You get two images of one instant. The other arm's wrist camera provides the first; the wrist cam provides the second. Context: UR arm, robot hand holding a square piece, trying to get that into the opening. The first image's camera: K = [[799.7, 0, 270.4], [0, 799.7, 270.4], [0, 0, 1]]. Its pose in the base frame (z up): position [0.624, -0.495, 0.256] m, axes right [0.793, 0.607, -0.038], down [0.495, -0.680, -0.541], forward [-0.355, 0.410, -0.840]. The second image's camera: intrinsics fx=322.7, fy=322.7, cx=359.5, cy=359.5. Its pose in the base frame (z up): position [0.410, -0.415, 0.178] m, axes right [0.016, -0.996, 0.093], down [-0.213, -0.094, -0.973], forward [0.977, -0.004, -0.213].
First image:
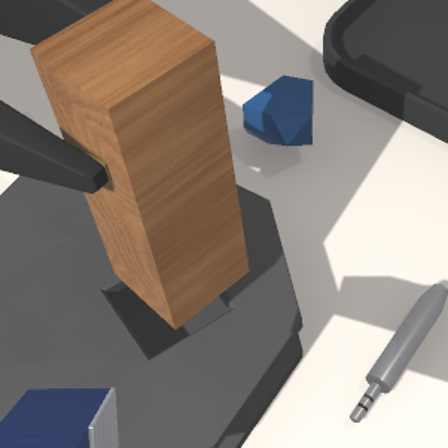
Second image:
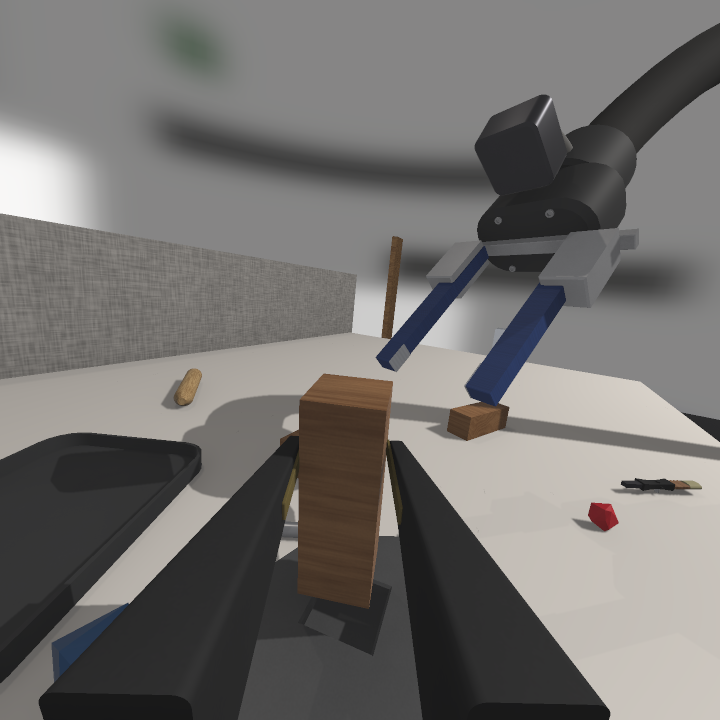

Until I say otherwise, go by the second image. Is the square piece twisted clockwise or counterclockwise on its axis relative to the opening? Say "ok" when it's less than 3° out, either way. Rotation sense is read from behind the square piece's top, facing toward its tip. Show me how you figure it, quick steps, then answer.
Across its tip, its midline runs from (309, 562) to (373, 575)
Matched to the opening, that would run from (311, 558) to (372, 580)
So it's rolled about 9° counterclockwise
Answer: counterclockwise

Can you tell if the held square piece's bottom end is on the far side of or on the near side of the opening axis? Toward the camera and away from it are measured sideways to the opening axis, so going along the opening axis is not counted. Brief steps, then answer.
The second image: tip at (340, 568), opening at (348, 603)
The first image: tip at (181, 272), opening at (167, 297)
Let g be the gap along the axis, d the offset away from the second image's camera, and s the offset to the right in the second image
s ≈ -4.5 mm
In the second image it looks 11.0 mm out along the axis: 0.65 g + 0.76 d + 0.02 s = 11.0
In the first image it looks 5.8 mm out along the axis: 0.53 g - 0.71 d - 0.47 s = 5.8
Solving: g = 12.4 mm, d = 4.0 mm
Answer: far side

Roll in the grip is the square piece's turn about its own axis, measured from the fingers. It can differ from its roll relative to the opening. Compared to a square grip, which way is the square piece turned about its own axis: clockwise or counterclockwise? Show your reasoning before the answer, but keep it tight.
Across its tip, its midline runs from (309, 562) to (373, 575)
Square in the fingers, that would run from (307, 567) to (373, 570)
So it's rolled about 11° clockwise
Answer: clockwise

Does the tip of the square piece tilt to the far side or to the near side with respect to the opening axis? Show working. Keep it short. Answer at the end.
If it were straight, the square piece would be seen about 45° from end-on
It's seen about 41° from end-on
Its top leans 45 - 41 = 4° to the near side, so its tip points to the far side
Answer: far side

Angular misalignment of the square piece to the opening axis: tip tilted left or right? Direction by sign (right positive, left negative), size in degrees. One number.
2

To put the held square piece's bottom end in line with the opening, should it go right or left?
right

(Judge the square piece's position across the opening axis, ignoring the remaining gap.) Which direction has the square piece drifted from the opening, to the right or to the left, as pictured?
It has drifted to the left.
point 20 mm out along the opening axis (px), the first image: (156, 261)
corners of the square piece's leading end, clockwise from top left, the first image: (115, 274), (187, 220), (249, 271), (175, 330)
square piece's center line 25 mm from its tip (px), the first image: (166, 216)
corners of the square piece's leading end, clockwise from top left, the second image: (318, 536), (377, 548), (368, 609), (297, 593)
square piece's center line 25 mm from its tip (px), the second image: (343, 519)
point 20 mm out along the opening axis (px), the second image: (352, 562)
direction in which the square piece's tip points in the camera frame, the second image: [-0.06, 0.96, 0.27]
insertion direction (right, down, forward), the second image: [-0.09, 0.97, 0.21]
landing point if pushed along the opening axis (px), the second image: (338, 593)
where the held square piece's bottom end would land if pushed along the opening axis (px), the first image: (187, 294)
